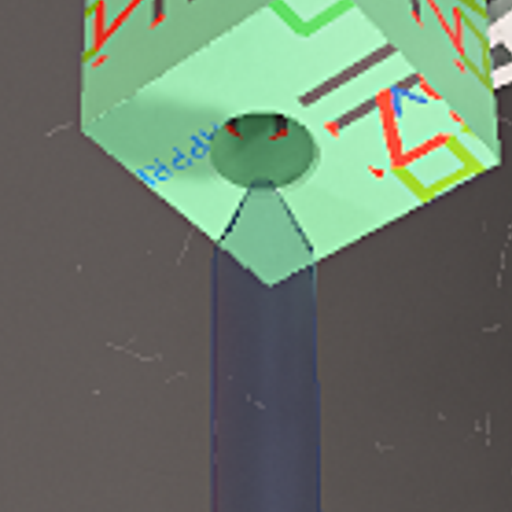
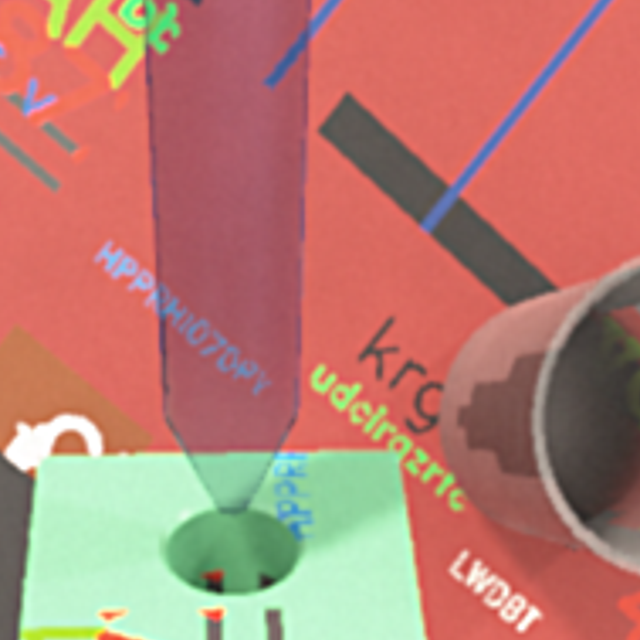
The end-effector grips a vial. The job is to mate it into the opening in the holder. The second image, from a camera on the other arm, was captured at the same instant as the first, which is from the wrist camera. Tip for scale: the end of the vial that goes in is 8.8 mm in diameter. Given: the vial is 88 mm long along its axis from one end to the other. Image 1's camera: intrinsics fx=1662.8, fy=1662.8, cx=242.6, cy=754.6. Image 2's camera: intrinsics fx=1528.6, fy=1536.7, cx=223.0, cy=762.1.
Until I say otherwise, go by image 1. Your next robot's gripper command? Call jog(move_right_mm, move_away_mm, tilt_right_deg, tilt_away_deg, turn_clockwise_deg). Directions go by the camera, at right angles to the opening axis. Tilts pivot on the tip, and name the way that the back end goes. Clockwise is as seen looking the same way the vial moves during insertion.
jog(0.0, 0.0, 0, 0, 0)

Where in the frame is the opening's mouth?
[262, 155]

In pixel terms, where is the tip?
[262, 187]

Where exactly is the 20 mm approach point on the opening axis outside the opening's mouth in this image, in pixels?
[264, 336]

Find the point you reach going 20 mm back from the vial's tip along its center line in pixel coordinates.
[264, 372]

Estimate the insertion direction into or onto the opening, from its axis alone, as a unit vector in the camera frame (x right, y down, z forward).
[-0.01, -0.91, 0.41]

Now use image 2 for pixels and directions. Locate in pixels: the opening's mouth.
[232, 545]

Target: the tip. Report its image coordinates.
[231, 504]

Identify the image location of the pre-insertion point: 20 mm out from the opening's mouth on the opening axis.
[229, 291]

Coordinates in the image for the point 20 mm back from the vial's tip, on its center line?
[229, 236]

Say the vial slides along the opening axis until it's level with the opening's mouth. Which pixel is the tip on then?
[232, 545]

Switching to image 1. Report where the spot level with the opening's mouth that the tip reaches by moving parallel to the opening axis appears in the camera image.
[262, 155]
